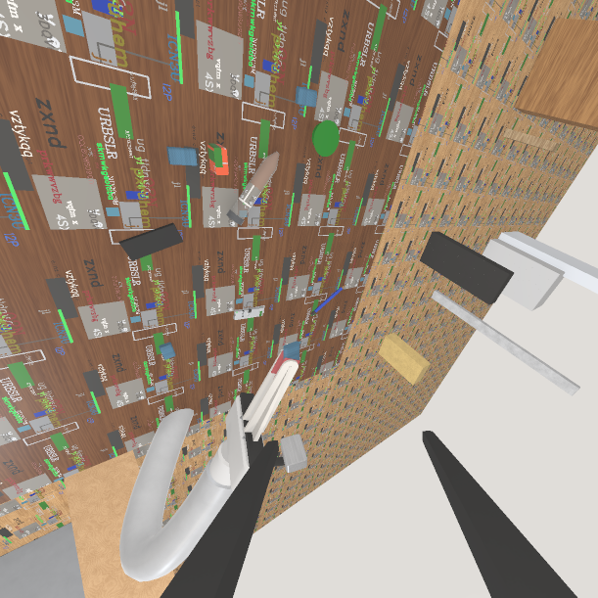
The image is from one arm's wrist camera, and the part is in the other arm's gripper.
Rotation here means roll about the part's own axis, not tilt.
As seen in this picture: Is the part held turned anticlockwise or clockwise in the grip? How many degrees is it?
Anticlockwise, 19°

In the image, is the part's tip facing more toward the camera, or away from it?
Toward

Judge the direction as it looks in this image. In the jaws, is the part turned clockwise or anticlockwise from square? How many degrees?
Anticlockwise, 19°

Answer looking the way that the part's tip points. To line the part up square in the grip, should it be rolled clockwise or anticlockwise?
Anticlockwise

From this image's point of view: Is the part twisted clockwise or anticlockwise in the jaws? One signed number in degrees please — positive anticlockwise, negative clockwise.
19
